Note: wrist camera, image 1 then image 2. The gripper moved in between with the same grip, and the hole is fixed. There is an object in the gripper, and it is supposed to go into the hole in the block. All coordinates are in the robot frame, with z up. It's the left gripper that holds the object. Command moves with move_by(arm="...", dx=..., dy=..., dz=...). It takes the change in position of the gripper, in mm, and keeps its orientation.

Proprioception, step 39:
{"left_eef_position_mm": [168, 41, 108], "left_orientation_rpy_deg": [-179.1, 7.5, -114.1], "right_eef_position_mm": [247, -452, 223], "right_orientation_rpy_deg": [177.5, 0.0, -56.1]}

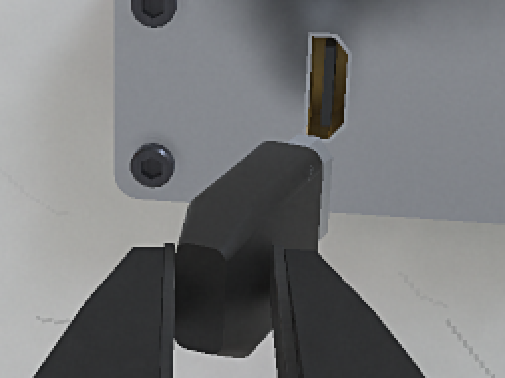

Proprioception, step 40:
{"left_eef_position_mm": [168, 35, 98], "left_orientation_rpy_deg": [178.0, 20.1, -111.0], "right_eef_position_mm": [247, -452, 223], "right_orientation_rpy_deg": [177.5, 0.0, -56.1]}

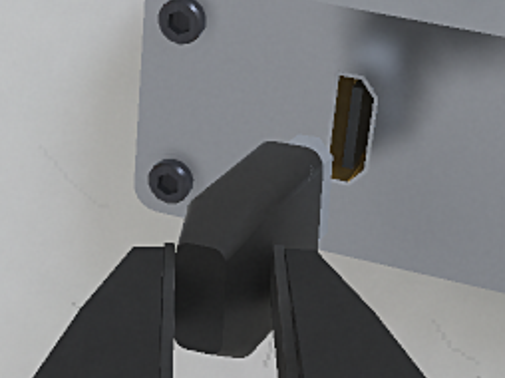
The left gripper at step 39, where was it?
[168, 41, 108]

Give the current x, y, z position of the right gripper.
[247, -452, 223]

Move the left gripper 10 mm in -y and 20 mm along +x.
move_by(arm="left", dx=20, dy=-10, dz=0)
